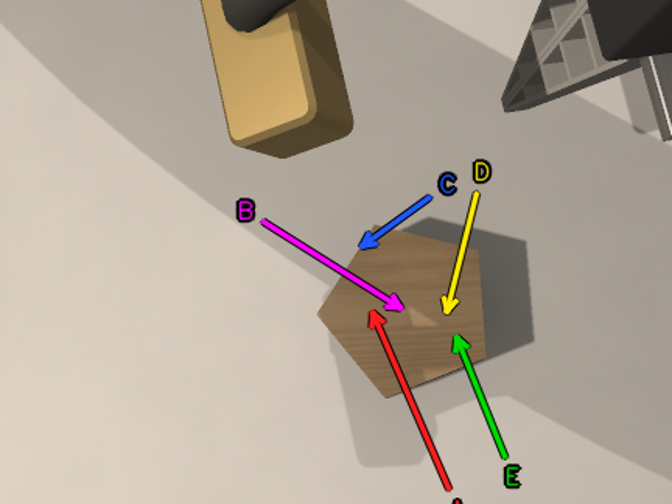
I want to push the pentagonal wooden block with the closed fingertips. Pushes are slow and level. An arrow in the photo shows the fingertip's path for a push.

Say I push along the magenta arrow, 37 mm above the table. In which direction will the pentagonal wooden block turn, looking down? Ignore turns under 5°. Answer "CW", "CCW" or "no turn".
no turn

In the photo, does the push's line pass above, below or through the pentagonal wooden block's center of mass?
Through it

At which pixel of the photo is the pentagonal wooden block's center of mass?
(409, 312)

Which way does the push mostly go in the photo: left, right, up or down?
right

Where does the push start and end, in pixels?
From (263, 221) to (400, 307)
